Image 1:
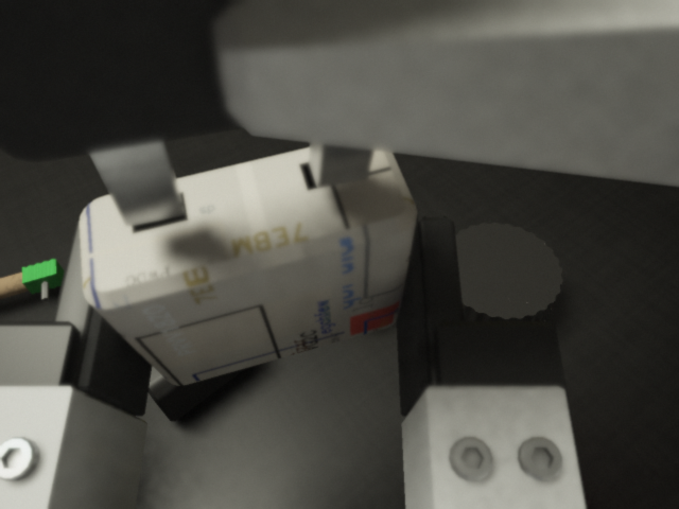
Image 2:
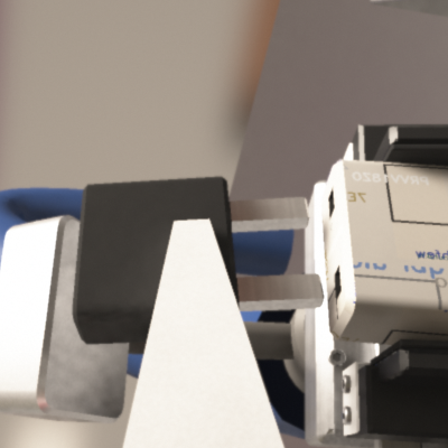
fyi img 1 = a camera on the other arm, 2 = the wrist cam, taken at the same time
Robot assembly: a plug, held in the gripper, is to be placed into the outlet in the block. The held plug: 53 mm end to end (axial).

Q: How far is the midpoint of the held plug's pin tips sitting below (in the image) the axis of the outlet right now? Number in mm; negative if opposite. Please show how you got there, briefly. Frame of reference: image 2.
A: Tip at (314, 249), outlet at (334, 241)
Gap along the axis ≈ 3.8 mm
Pushed straight in, it lands at (331, 251)
Its miss has a component of 10.1 px toward the bottom of the picture
Scale that way ≈ 4.52 px/mm
Offset = 10.1 / 4.52 = 2.2 mm
=> 2.2
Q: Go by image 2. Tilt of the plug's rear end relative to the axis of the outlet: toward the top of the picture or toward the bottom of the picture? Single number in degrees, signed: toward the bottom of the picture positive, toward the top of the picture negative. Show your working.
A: Tip at (314, 249)
50 mm back along its center line: (94, 260)
If it were straight, that would be at (94, 233)
The difference has a component of 27.4 px toward the bottom of the picture
At about 4.34 px/mm, that's 27.4 / 4.34 = 6.3 mm
Its rear end leans asin(6.3 / 50) = 7° that way, so its tip points toward the top of the picture
=> 7
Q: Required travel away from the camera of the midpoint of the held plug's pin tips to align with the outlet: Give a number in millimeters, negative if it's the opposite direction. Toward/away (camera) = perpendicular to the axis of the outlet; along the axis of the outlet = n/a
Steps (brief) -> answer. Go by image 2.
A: Image 2: tip at (314, 249), outlet at (334, 241)
Image 1: tip at (249, 189), outlet at (245, 191)
Let g be the gap along the axis, d the offset away from image 2's camera, and s the offset downward in image 2
s ≈ 2.2 mm
In image 2 it looks 4.1 mm out along the axis: 0.97 g + 0.23 d = 4.1
In image 1 it looks 0.1 mm out along the axis: 0.62 g - 0.61 d - 0.5 s = 0.1
Solving: g = 3.8 mm, d = 1.9 mm
=> -1.9
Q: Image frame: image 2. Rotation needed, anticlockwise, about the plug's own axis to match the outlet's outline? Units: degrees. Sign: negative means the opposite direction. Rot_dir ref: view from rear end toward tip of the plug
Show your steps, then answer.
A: Across its tip, its midline runs from (305, 202) to (324, 303)
Matched to the outlet, that would run from (305, 201) to (324, 303)
So it's rolled about 1° anticlockwise
=> -1
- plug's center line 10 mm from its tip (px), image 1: (244, 134)
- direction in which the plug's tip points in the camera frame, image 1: [-0.10, 0.46, 0.88]
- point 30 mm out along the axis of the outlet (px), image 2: (198, 231)
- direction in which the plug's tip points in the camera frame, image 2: [1.00, -0.05, -0.07]
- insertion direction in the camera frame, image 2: [0.99, 0.08, -0.07]
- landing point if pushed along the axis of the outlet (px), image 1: (254, 208)
